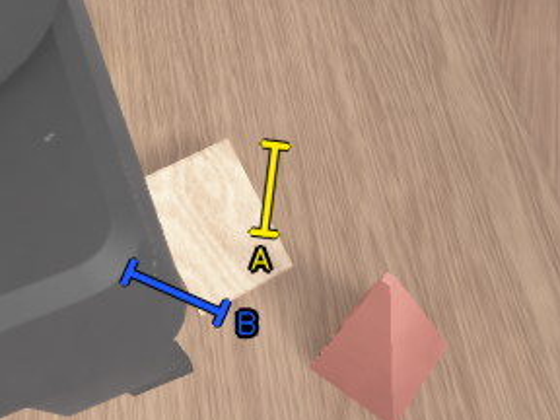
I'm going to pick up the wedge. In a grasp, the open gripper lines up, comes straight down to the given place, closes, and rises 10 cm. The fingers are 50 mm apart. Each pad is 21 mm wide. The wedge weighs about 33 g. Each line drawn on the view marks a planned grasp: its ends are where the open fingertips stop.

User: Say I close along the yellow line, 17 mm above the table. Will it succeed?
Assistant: No.
